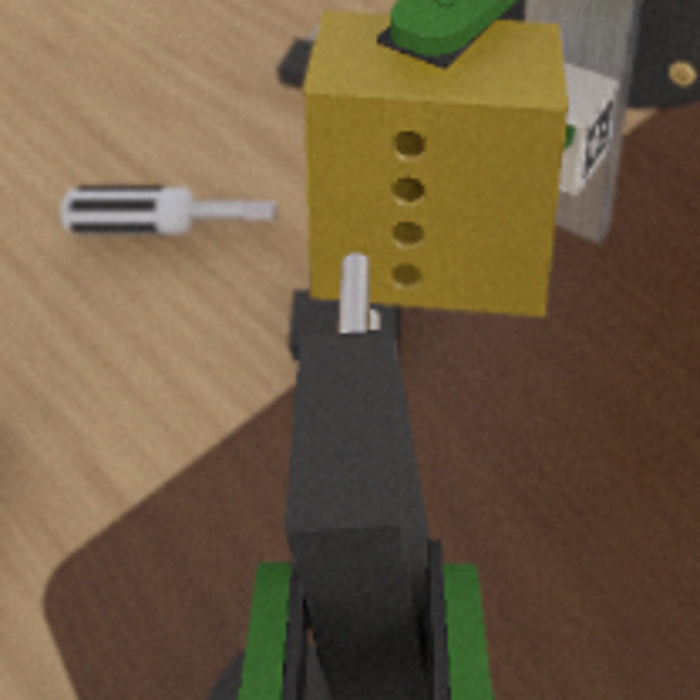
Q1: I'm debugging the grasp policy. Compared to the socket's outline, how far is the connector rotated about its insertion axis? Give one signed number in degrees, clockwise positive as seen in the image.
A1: -8°
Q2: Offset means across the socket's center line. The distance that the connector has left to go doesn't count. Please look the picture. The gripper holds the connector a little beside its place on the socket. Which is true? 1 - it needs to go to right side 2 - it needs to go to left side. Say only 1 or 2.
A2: 1
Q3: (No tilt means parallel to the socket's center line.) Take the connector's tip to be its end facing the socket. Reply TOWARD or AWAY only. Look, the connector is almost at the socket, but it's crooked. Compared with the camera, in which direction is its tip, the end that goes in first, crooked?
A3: AWAY
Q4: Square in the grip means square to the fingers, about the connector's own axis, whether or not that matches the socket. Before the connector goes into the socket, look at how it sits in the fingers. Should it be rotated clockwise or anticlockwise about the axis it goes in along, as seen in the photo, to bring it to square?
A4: It should be rotated clockwise.
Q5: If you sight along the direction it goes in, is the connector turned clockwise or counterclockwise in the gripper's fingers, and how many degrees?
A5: Counterclockwise, 8 degrees
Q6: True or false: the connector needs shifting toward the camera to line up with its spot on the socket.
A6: False
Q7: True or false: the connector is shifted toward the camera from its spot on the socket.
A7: True
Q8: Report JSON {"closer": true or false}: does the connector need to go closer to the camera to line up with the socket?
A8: {"closer": false}
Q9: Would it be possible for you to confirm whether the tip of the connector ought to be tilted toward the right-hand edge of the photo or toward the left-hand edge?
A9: It ought to be tilted toward the right-hand edge.
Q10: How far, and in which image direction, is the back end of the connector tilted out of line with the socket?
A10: 5° to the right
